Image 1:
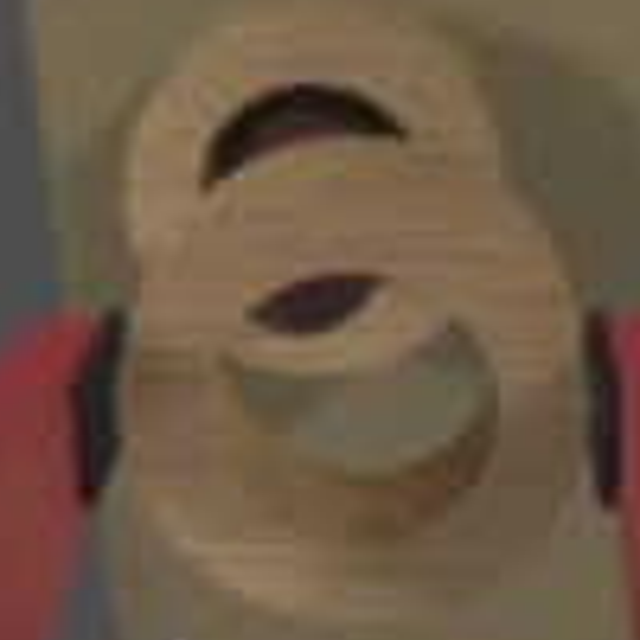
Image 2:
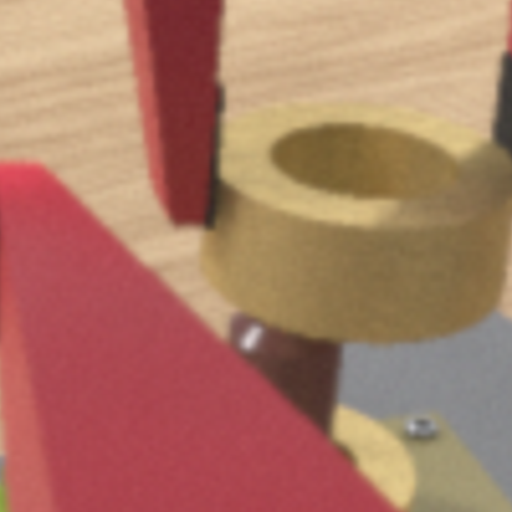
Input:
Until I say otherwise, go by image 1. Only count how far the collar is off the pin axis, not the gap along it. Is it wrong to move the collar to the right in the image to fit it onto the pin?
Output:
Yes

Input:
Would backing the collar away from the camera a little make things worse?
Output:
Yes

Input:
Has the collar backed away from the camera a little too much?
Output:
Yes
